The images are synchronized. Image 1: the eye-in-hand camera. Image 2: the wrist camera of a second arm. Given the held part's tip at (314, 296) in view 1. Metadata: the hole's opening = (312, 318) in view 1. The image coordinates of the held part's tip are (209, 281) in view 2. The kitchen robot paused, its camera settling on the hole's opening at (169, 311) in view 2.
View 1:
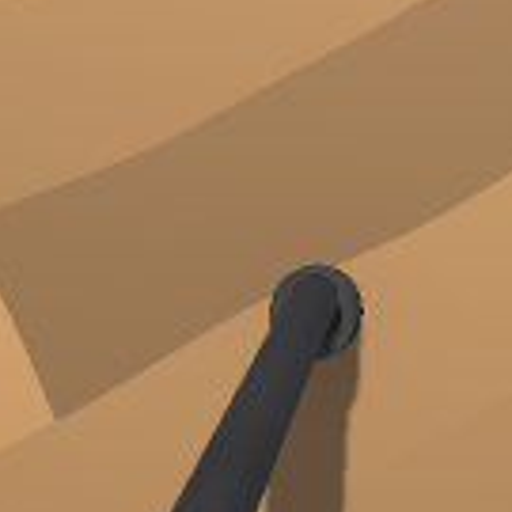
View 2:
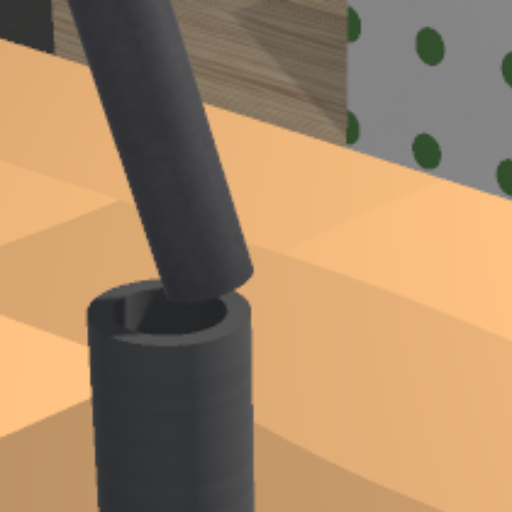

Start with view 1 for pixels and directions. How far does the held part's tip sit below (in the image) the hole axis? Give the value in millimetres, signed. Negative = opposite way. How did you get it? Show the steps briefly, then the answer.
Tip at (314, 296), hole at (312, 318)
Gap along the axis ≈ 3.3 mm
Pushed straight in, it lands at (314, 296)
Its miss has a component of 21.7 px up in the image
Scale that way ≈ 4.36 px/mm
Offset = 21.7 / 4.36 = 5.0 mm
Answer: -5.0
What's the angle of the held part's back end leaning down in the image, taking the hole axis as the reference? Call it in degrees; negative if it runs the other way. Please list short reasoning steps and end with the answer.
Tip at (314, 296)
50 mm back along its center line: (280, 370)
If it were straight, that would be at (306, 304)
The difference has a component of 66.7 px down in the image
At about 5.4 px/mm, that's 66.7 / 5.4 = 12.4 mm
Its back end leans asin(12.4 / 50) = 14° that way, so its tip points up in the image
Answer: 14
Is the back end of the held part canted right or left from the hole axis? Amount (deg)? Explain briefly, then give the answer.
Tip at (314, 296)
50 mm back along its center line: (280, 370)
If it were straight, that would be at (306, 304)
The difference has a component of 25.6 px left
At about 5.35 px/mm, that's 25.6 / 5.35 = 4.8 mm
Its back end leans asin(4.8 / 50) = 6° that way, so its tip points right
Answer: 6 degrees left
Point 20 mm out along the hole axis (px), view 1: (309, 322)
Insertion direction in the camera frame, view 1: [-0.11, 0.14, 0.98]
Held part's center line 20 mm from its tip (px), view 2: (159, 124)
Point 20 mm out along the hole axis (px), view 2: (163, 150)
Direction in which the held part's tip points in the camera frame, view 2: [0.24, 0.82, 0.52]
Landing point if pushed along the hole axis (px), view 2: (210, 307)
